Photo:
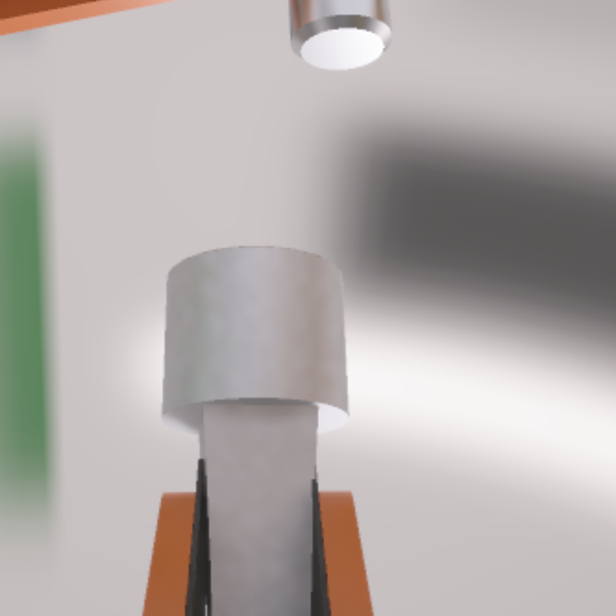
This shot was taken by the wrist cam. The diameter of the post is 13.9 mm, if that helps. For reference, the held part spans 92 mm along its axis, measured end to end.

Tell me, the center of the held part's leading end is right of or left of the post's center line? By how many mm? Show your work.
Leading end at (254, 277), post at (342, 49)
Gap along the axis ≈ 28.6 mm
Pushed straight on, it lands at (248, 86)
Its miss has a component of 95.1 px left
Scale that way ≈ 7.15 px/mm
Offset = 95.1 / 7.15 = 13.3 mm
Answer: Left, 13.3 mm
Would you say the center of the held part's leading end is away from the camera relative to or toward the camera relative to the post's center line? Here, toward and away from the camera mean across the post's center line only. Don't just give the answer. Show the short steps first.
Leading end at (254, 277), post at (342, 49)
Gap along the axis ≈ 28.6 mm
Pushed straight on, it lands at (248, 86)
Its miss has a component of 31.2 px away from the camera
Scale that way ≈ 3.41 px/mm
Offset = 31.2 / 3.41 = 9.1 mm
Answer: Away
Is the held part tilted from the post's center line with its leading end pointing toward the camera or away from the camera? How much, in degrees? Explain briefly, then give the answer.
If it were straight, the held part would be seen about 73° from end-on
It's seen about 70° from end-on
Its rear end leans 73 - 70 = 3° toward the camera, so its leading end points away from the camera
Answer: Away, 3°
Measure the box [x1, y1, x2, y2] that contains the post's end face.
[300, 28, 383, 69]
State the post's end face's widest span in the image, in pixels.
82 px
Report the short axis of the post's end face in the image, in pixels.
40 px
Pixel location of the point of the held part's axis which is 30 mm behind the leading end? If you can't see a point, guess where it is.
(256, 517)
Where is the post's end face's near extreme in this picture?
(342, 28)
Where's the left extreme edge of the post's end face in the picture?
(300, 52)
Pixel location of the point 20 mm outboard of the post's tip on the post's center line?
(352, 186)
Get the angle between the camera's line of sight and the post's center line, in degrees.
61°
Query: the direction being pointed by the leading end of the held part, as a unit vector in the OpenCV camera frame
[-0.01, -0.88, 0.47]
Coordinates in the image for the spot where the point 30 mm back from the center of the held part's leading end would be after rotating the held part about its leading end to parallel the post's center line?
(262, 519)
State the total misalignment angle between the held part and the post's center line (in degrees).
4°
